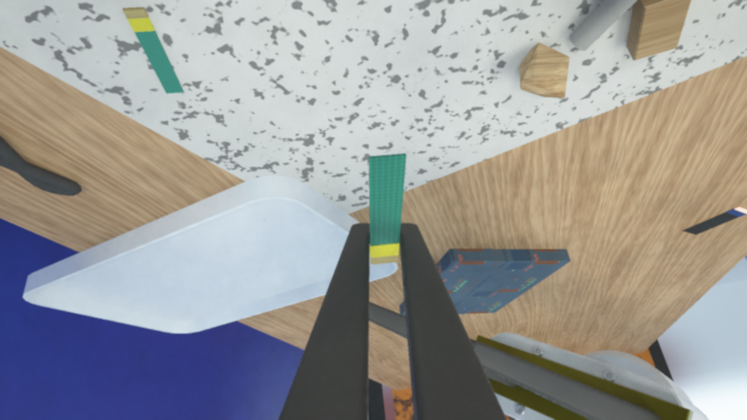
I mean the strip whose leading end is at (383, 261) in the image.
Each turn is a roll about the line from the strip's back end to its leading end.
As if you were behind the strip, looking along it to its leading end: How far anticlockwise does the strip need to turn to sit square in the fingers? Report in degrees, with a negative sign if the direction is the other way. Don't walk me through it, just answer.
-6
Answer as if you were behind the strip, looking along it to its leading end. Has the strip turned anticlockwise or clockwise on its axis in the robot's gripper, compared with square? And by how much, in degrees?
anticlockwise, 6 degrees
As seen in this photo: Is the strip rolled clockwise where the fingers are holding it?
no
